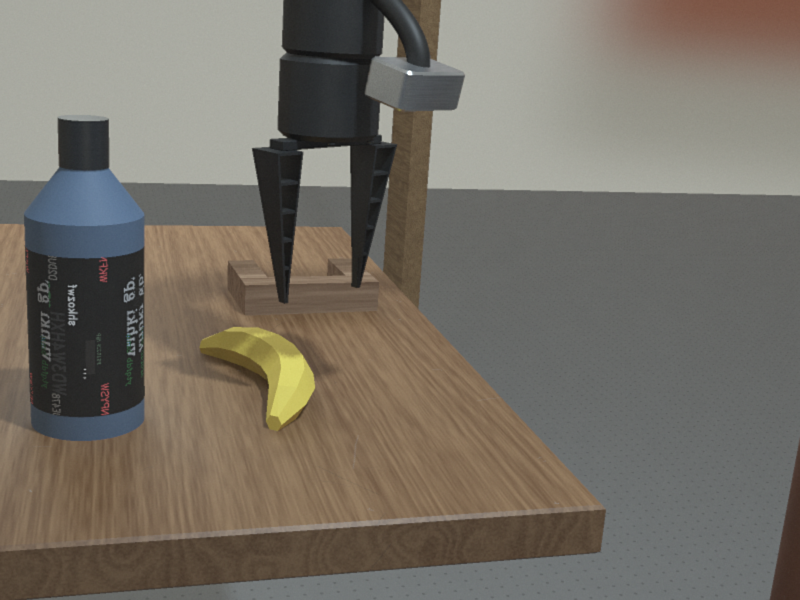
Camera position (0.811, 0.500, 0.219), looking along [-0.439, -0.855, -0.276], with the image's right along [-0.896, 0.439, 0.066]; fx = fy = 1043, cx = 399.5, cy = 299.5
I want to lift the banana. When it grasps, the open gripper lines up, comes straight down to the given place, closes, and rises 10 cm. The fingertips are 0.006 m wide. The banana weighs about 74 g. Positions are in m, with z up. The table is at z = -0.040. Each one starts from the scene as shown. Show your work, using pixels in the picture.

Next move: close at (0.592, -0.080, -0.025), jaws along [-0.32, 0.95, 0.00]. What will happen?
Open fingertips: (252, 380) and (314, 410)
Their height above the table: 0.015 m
Way in: clear.
The fingers overlap it by 0.008 m from their tips.
They meet a corner or a slope.
That's too steep for friction to hold.
Answer: It slips out of the fingers as they lift.

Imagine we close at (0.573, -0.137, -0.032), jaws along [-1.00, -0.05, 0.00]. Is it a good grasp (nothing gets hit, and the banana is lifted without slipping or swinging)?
Open fingertips: (236, 376) and (320, 366)
Their height above the table: 0.008 m
Way in: clear.
The fingers overlap it by 0.019 m from their tips.
Width at the pads: 0.031 m
Once gripped, the pads press on it about 5° from head-on.
Weight: about 74 g
Center of mass: (271, 366), 0.008 m horizontally from the middle of where it's gripped
The pads can hold that.
Answer: Yes
